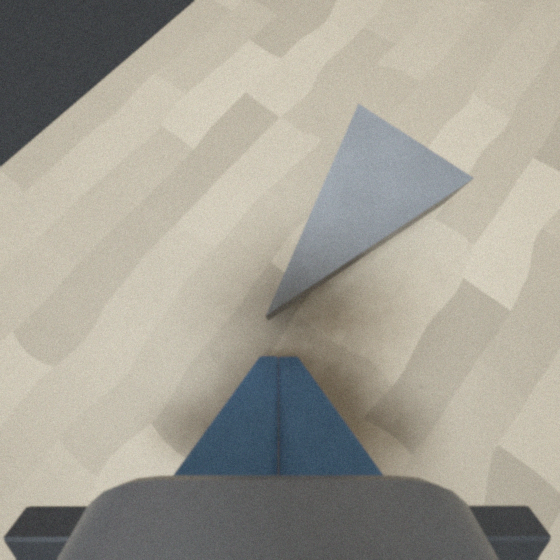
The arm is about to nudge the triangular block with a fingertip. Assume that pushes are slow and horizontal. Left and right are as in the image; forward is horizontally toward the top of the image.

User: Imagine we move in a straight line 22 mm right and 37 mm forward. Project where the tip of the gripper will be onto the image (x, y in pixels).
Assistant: (330, 273)

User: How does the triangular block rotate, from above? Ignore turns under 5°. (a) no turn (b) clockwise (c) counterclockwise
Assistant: b
